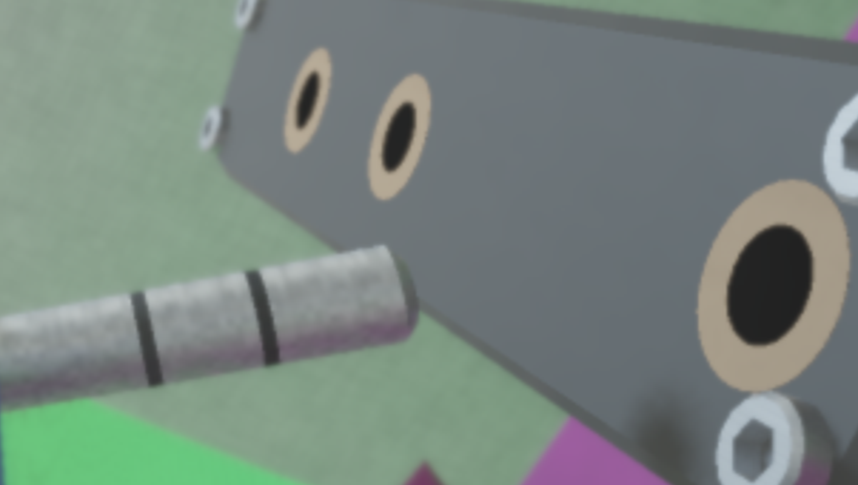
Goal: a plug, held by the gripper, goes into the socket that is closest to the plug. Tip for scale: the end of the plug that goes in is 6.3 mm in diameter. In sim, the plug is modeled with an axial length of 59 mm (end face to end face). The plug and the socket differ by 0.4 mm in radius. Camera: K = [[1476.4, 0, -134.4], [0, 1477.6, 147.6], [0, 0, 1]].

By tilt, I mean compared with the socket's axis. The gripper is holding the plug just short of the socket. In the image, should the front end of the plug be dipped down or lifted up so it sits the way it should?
down
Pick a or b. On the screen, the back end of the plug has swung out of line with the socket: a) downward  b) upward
a
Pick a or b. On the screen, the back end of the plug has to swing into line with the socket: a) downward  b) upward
b
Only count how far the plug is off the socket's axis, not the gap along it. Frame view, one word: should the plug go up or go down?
up
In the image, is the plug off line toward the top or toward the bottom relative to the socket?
Toward the bottom
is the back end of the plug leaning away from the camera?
yes
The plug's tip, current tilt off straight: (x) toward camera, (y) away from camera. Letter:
x
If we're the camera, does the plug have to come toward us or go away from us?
toward us
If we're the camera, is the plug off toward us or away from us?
away from us
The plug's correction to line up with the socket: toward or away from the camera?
Toward
